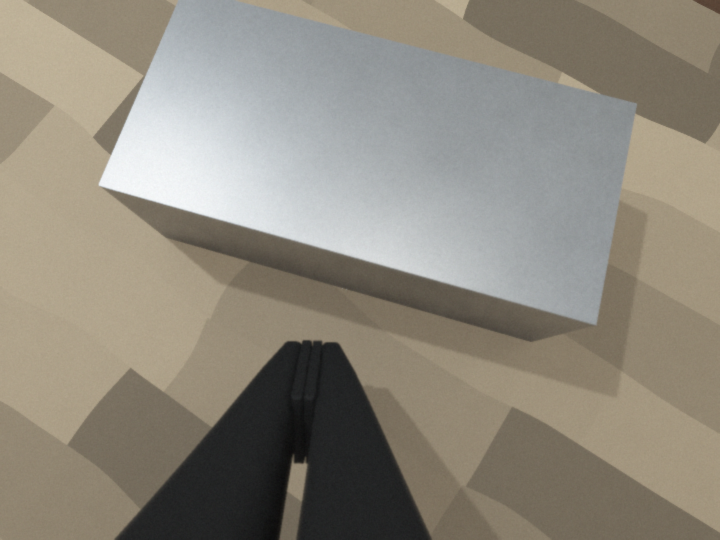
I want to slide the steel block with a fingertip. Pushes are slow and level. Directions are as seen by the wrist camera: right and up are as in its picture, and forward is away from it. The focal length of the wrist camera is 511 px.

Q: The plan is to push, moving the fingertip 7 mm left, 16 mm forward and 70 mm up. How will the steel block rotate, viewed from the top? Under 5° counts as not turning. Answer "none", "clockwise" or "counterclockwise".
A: clockwise

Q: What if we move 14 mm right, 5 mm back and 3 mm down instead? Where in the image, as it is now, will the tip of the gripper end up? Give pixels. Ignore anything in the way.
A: (374, 388)

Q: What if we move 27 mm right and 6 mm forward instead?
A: (425, 365)
